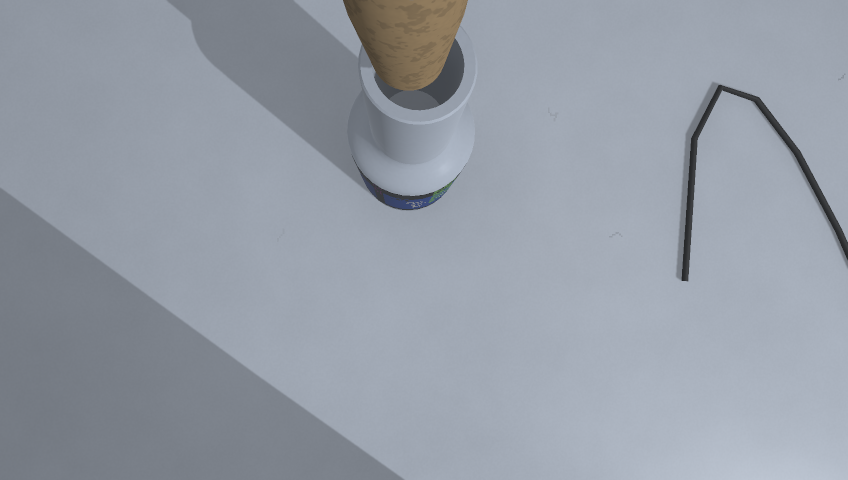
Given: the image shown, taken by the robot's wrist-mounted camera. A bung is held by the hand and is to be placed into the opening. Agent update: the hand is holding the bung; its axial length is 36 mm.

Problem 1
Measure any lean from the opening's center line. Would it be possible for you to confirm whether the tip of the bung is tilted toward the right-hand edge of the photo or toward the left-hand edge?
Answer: It is tilted toward the right-hand edge.
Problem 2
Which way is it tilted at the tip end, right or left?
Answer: right
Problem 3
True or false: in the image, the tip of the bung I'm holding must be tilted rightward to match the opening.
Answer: False
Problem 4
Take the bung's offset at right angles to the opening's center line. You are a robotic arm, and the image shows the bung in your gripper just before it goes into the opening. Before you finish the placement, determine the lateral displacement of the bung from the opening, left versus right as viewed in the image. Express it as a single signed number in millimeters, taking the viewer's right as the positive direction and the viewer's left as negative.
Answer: -1.8 mm
